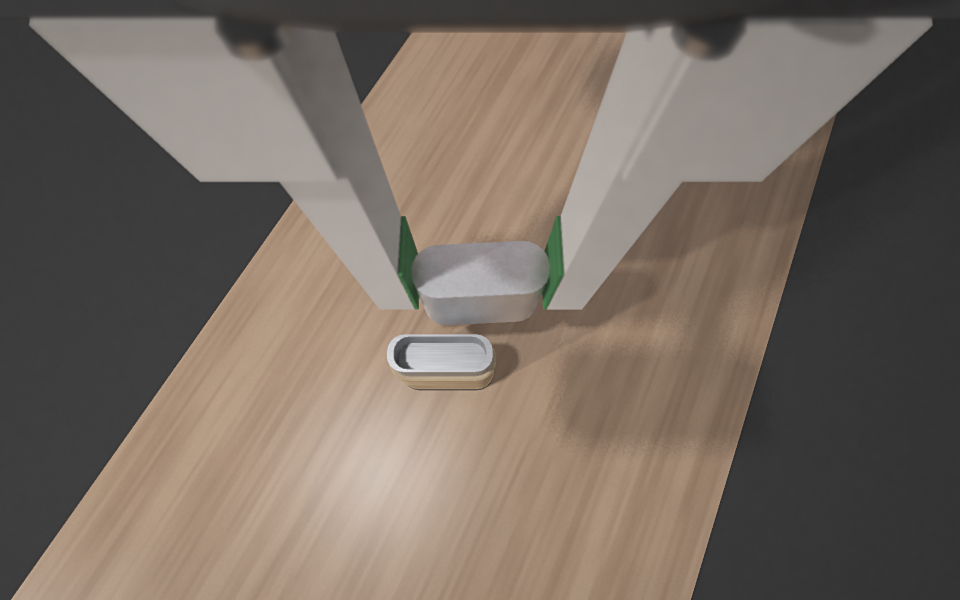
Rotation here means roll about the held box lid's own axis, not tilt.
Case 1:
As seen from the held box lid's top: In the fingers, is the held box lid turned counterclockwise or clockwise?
Counterclockwise
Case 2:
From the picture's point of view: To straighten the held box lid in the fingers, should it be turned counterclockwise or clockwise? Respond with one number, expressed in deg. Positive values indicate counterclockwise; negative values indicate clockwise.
-3
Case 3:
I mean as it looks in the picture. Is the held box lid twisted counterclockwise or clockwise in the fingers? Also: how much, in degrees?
3° counterclockwise
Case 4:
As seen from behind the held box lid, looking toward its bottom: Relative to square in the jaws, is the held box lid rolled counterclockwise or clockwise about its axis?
Counterclockwise
